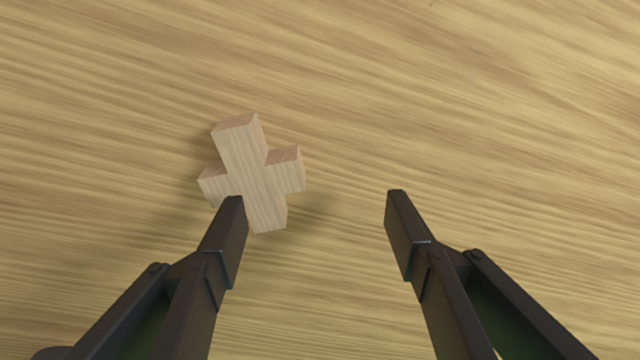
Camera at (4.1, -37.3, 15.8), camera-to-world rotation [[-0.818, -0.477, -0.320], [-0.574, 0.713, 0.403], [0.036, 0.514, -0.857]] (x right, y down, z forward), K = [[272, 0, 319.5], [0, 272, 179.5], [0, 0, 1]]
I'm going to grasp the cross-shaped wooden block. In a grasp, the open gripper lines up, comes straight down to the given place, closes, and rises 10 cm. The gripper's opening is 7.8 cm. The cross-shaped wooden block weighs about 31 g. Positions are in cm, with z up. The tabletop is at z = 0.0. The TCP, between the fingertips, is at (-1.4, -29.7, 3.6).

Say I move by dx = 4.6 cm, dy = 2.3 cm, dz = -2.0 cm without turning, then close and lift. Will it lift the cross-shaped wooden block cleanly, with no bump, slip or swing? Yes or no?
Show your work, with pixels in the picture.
Open fingertips: (166, 184) and (295, 179)
Their height above the table: 1.6 cm
Way in: a finger hits the cross-shaped wooden block at (298, 166).
Answer: No
